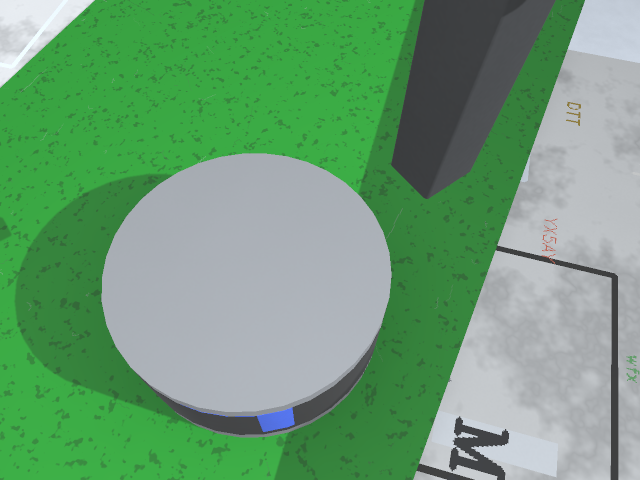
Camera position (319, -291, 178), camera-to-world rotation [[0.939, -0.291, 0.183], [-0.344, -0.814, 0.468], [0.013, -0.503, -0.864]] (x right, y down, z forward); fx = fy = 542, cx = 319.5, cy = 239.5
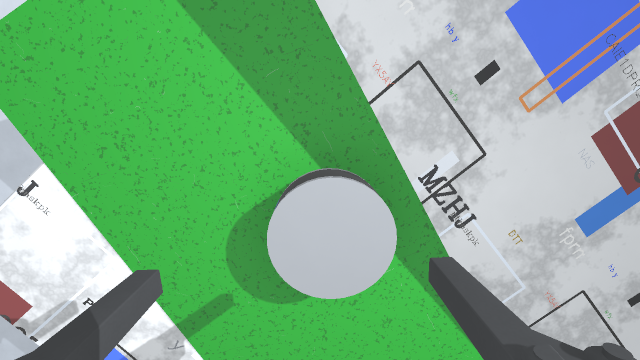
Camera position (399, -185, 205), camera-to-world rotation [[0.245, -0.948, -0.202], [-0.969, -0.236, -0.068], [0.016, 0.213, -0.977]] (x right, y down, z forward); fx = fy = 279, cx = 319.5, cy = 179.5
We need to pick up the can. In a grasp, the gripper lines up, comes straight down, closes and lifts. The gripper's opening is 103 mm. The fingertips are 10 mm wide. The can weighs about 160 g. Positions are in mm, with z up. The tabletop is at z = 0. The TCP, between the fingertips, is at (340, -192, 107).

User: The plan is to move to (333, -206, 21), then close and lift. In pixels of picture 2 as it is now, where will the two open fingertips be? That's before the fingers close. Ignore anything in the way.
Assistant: (246, 224) and (394, 218)

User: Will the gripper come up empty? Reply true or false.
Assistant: false

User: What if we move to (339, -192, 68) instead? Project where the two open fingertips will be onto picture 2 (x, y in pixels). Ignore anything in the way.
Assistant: (201, 240) and (398, 232)

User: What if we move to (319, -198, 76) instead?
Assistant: (202, 286) and (403, 277)

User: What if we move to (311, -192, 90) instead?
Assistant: (173, 314) and (394, 304)

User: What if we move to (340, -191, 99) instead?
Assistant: (170, 269) and (419, 258)

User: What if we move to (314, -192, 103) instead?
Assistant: (157, 332) and (404, 321)
